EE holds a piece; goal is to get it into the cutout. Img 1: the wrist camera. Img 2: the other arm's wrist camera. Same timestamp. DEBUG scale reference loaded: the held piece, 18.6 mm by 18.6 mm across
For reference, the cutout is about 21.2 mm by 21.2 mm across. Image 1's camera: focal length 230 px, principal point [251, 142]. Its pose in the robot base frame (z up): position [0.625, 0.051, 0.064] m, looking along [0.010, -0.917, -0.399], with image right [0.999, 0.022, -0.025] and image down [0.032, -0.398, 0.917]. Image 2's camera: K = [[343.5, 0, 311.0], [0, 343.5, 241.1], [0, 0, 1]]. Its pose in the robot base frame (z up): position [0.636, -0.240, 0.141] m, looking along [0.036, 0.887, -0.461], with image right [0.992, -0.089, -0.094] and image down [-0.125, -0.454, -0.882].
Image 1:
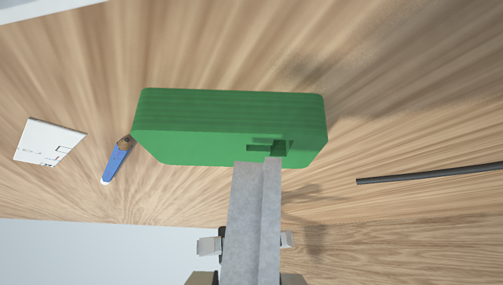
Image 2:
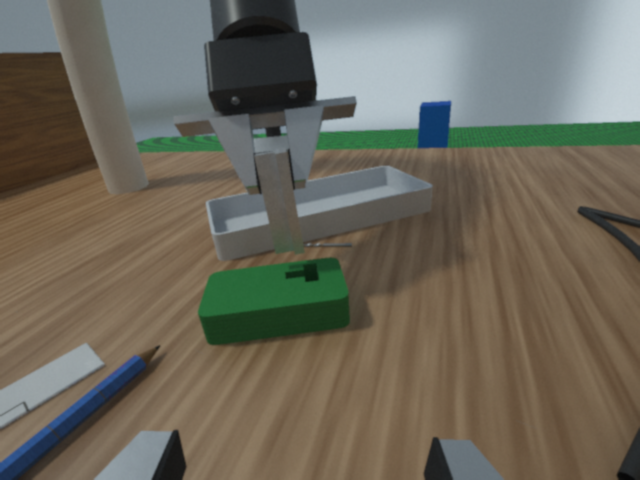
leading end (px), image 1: [256, 165]
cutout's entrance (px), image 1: [268, 148]
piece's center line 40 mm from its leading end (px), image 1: [248, 275]
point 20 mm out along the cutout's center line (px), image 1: [268, 189]
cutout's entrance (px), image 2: [301, 273]
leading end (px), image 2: [289, 249]
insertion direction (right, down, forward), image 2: [0.09, 0.88, 0.46]
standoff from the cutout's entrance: 12.3 mm
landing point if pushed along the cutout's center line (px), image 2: [292, 265]
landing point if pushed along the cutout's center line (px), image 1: [257, 138]
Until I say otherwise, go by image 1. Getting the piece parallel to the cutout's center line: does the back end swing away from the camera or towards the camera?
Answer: away
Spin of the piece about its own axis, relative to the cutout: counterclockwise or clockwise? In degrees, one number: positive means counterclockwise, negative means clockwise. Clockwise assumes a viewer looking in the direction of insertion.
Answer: +1
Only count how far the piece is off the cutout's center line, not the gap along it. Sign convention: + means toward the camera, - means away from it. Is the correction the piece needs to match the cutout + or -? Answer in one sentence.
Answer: The correction is -.
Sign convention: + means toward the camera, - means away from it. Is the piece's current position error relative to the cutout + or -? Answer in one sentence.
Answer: The error is +.
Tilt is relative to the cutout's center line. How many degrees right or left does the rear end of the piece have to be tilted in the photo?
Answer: 3° right.
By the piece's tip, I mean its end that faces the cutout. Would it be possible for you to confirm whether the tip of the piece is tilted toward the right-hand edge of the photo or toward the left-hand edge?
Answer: It is tilted toward the right-hand edge.
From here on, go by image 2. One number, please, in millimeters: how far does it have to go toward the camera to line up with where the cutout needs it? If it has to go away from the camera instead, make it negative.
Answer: +11.2 mm
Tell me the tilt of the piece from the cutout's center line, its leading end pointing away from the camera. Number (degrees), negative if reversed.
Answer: -4
